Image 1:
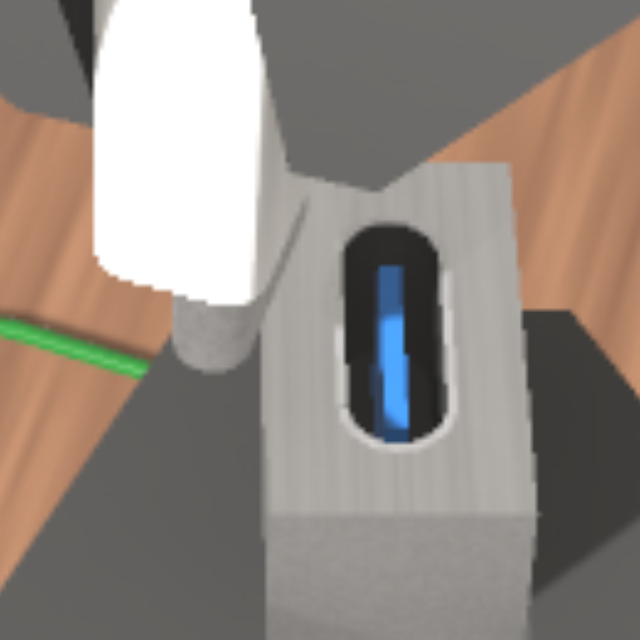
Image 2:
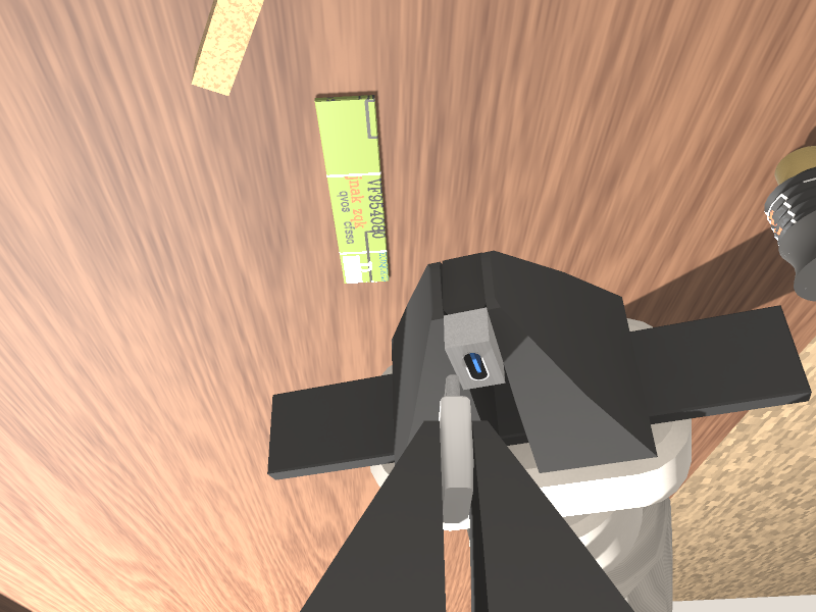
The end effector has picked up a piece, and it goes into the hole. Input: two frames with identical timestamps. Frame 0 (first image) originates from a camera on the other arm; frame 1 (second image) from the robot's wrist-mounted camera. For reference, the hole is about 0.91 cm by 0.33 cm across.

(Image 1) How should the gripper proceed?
Swing the piece's back end 2 degrees nearer to the camera, pivoting on its tip. Turn it 19 degrees anticlockwise, as seen from its back end. Shift the piece 5 mm to the right and 1 mm further from the camera. Then push it straight in.
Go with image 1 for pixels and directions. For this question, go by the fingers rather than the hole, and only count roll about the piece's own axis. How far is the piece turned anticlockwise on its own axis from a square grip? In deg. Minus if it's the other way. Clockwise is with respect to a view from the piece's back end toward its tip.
-2
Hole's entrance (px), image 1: [394, 330]
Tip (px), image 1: [241, 279]
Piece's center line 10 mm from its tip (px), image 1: [248, 63]
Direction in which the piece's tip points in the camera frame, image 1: [-0.01, 0.76, 0.65]
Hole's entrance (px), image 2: [475, 366]
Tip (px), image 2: [451, 386]
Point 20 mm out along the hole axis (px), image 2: [481, 459]
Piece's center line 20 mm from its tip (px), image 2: [455, 480]
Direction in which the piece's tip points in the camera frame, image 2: [0.00, -0.74, 0.67]
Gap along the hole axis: 3 mm
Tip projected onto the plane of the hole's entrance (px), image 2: [451, 372]
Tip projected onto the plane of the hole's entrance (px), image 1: [240, 343]
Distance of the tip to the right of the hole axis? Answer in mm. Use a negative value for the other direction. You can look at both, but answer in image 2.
-5
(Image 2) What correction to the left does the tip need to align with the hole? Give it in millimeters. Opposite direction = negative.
-5
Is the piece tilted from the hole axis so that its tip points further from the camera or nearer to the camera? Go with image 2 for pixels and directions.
Further
